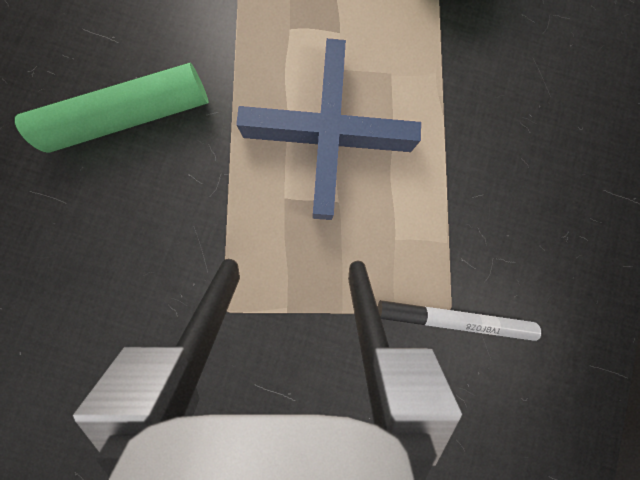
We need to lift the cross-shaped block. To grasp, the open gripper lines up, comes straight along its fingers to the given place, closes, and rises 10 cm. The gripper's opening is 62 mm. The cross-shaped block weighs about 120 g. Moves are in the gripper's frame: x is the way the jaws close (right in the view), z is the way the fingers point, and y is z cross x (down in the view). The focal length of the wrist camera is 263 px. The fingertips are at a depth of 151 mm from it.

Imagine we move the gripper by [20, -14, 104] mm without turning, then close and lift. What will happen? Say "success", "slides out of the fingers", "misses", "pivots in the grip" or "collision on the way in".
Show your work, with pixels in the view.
Open fingertips: [289, 189] and [358, 191]
Their height above the table: 16 mm
Way in: clear.
The fingers overlap it by 15 mm from their tips.
Width at the pads: 18 mm
Once gripped, the pads press on it head-on.
Weight: about 120 g
Center of mass: [329, 130]
The pads can hold that.
Answer: success

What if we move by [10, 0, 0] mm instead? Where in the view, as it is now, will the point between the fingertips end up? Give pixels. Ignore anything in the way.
[311, 270]

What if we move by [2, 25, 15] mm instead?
[299, 288]
